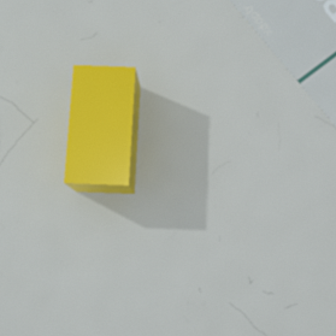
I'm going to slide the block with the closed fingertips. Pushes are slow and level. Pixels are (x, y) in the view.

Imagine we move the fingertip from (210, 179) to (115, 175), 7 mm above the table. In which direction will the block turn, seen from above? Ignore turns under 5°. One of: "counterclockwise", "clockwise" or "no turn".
clockwise
